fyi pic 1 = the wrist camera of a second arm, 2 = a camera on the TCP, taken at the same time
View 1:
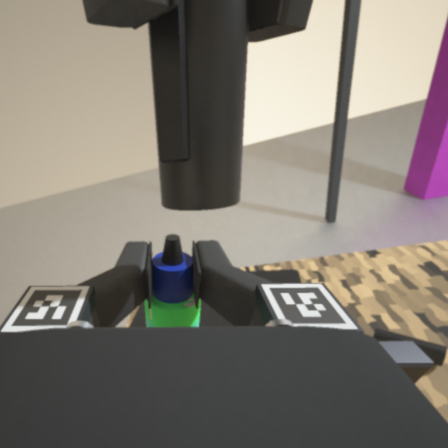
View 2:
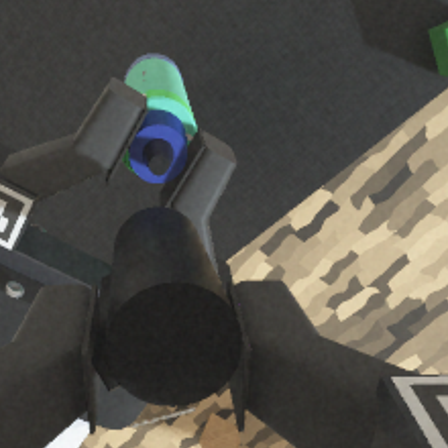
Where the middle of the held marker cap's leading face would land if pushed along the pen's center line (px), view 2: [156, 223]
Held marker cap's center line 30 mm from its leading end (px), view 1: [197, 51]
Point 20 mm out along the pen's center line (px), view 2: [161, 195]
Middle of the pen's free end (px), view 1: [172, 237]
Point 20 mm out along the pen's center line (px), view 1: [172, 172]
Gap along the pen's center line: 15 mm
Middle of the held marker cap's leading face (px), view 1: [200, 203]

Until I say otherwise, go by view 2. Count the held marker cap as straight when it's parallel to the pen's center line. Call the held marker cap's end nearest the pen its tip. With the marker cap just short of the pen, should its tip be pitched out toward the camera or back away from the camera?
Out toward the camera

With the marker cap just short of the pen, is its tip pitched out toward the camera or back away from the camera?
Back away from the camera
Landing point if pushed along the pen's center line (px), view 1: [196, 255]
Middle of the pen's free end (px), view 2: [158, 165]
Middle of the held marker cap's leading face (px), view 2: [157, 250]
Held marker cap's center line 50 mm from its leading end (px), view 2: [173, 347]

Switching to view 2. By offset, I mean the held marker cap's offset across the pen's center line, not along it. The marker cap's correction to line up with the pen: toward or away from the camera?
Toward

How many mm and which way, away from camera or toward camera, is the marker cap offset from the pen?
14 mm away from the camera.

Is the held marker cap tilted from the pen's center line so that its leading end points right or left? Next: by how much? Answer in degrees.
Left, 2°

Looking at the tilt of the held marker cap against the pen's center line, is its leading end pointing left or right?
Left
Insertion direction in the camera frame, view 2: [0.01, -0.56, 0.83]

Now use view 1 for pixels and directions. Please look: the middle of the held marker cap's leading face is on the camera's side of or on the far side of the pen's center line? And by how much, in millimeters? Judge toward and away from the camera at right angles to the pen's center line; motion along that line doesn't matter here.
Camera's side, 12 mm

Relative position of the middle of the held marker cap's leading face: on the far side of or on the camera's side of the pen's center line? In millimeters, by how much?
Camera's side, 12 mm
